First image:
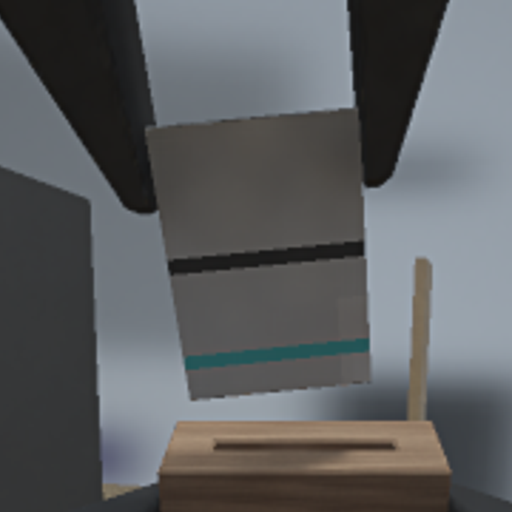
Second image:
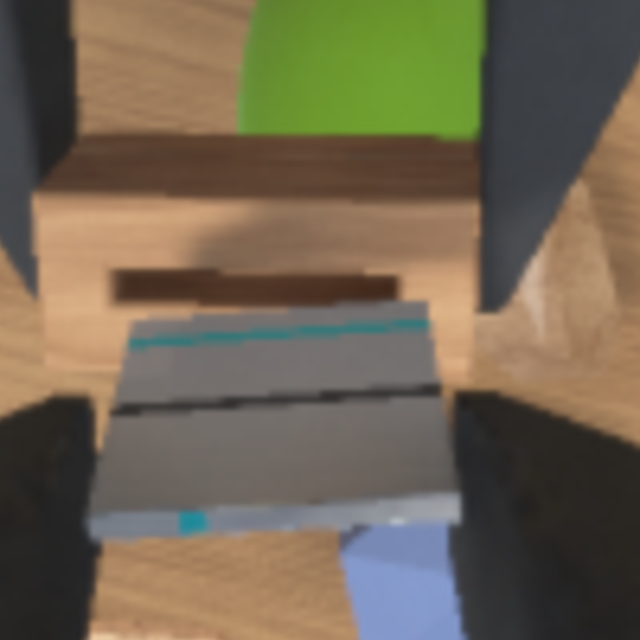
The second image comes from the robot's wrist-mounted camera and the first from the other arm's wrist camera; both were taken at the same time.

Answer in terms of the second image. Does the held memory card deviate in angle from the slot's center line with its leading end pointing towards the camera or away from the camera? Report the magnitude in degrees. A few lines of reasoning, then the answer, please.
If it were straight, the held memory card would be seen about 21° from end-on
It's seen about 23° from end-on
Its tail end leans 23 - 21 = 2° away from the camera, so its leading end points towards the camera
Answer: 2° towards

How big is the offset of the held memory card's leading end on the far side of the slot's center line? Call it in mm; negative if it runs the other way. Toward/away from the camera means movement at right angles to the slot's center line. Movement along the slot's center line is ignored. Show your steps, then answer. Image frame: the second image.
The second image: leading end at (279, 320), slot at (253, 290)
The first image: leading end at (280, 389), slot at (304, 444)
Let g be the gap along the axis, d the offset away from the second image's camera, and s the offset to the right in the second image
s ≈ 2.8 mm
In the second image it looks 1.6 mm out along the axis: 0.35 g + 0.94 d - 0.03 s = 1.6
In the first image it looks 7.2 mm out along the axis: 0.9 g + 0.41 d + 0.13 s = 7.2
Solving: g = 8.2 mm, d = -1.2 mm
Answer: -1.2

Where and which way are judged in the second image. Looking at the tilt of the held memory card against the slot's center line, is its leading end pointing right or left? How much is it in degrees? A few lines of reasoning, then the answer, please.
Leading end at (279, 320)
30 mm back along its center line: (272, 503)
If it were straight, that would be at (232, 482)
The difference has a component of 44.7 px right
At about 15.38 px/mm, that's 44.7 / 15.38 = 2.9 mm
Its tail end leans asin(2.9 / 30) = 6° that way, so its leading end points left
Answer: 6° left

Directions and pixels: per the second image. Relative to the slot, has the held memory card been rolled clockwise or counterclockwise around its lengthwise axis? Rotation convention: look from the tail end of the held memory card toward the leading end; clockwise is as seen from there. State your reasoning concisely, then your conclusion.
Across its leading end, its midline runs from (134, 330) to (427, 310)
Matched to the slot, that would run from (133, 321) to (427, 319)
So it's rolled about 4° counterclockwise
Answer: Counterclockwise
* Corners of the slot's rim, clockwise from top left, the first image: (215, 439), (393, 439), (396, 449), (212, 449)
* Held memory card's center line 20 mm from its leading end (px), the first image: (264, 230)
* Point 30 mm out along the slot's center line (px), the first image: (304, 214)
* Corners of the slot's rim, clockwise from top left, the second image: (109, 269), (399, 276), (399, 312), (111, 305)
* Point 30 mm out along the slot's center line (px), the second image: (203, 434)
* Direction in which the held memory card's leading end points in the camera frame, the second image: [0.03, -0.47, 0.88]
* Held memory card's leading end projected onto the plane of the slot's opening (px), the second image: (289, 287)
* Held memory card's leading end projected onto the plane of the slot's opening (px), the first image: (281, 445)

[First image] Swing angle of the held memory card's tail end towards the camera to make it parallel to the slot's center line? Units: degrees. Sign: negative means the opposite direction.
3

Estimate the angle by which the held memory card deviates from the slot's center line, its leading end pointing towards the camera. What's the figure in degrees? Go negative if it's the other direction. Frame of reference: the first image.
3
